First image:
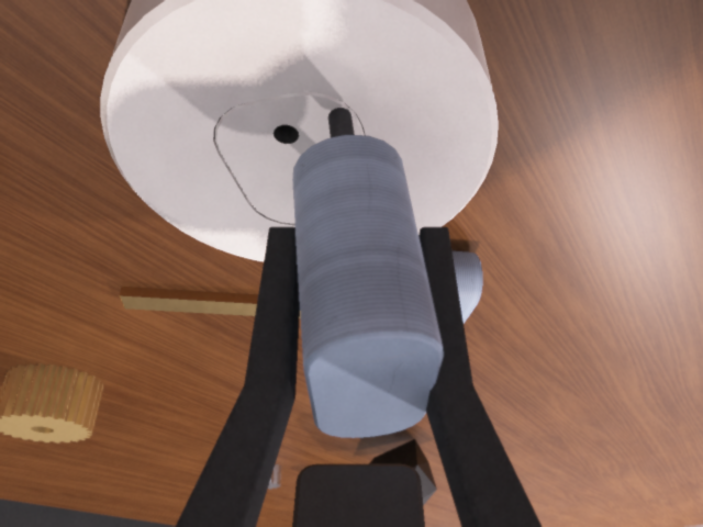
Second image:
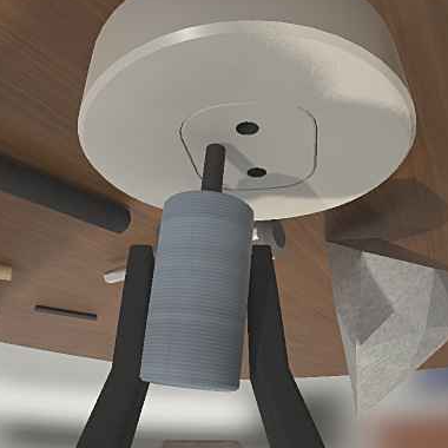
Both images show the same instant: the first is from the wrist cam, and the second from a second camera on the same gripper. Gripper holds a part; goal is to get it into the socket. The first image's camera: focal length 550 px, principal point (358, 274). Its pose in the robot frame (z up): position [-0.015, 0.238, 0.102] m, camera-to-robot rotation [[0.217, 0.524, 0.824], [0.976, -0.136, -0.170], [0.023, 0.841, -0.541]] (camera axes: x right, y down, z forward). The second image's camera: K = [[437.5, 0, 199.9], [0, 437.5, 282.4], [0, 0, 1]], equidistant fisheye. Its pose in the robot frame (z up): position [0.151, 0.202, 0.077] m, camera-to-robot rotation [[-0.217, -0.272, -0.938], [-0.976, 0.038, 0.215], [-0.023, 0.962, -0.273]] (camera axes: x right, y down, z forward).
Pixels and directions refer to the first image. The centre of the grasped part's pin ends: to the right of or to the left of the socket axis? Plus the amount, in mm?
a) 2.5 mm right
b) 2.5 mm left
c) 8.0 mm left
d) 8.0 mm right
d
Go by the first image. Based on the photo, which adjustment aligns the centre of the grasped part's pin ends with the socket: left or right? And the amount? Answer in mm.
8.0 mm left
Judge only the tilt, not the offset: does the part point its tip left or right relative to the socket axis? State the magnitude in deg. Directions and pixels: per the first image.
4.9 degrees left
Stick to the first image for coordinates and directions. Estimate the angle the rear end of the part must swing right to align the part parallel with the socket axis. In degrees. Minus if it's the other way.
-4.9
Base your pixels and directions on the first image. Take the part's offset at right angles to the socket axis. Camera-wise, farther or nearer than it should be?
Nearer
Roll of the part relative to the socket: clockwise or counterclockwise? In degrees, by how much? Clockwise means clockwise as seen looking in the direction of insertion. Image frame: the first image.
12.5 degrees clockwise
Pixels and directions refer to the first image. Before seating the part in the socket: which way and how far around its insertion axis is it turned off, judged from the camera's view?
clockwise 12.5°
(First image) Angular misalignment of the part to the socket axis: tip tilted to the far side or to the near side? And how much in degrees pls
1.4 degrees to the far side
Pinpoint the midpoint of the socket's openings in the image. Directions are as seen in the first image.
(301, 168)
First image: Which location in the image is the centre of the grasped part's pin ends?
(341, 153)
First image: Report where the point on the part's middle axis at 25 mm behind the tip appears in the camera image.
(354, 254)
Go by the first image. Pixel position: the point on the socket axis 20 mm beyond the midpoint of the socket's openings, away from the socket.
(297, 246)
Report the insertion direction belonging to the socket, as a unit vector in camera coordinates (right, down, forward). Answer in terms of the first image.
[-0.02, -0.84, 0.54]
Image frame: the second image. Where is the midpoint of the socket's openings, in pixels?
(252, 152)
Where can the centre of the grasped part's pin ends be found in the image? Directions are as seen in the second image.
(215, 168)
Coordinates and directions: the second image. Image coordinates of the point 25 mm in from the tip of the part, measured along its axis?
(203, 267)
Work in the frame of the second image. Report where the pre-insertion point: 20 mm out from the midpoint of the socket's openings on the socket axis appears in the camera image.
(254, 231)
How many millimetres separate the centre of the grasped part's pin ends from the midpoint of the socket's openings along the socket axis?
1.5 mm
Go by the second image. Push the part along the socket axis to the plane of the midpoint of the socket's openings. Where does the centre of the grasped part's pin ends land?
(215, 163)
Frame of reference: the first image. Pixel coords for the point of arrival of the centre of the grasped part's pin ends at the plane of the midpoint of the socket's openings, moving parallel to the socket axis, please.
(341, 148)
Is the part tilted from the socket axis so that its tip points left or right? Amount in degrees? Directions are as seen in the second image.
5.0 degrees right
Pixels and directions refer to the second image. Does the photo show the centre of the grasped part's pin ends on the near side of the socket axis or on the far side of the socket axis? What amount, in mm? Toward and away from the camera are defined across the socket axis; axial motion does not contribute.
4.8 mm to the far side
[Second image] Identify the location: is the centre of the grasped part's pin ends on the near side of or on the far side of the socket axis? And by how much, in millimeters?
4.8 mm to the far side
